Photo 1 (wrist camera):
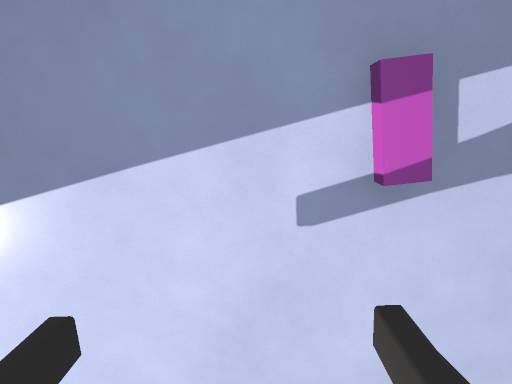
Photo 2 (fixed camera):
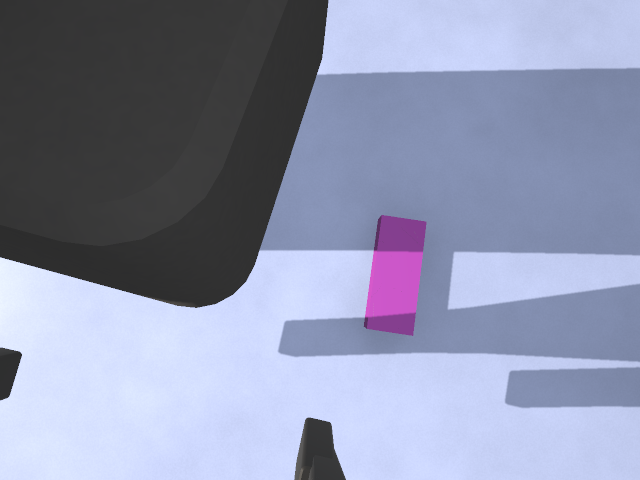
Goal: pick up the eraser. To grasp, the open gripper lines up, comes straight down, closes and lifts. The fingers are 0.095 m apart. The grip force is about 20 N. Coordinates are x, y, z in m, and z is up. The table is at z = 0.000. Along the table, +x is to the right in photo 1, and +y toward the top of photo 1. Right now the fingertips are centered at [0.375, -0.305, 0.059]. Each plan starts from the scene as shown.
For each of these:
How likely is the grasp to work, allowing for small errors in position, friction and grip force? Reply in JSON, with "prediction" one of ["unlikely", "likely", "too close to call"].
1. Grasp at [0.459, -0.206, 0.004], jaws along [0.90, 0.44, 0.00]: {"prediction": "unlikely"}
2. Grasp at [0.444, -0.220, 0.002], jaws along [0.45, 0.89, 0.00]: {"prediction": "unlikely"}
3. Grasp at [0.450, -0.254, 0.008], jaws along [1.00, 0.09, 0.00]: {"prediction": "likely"}
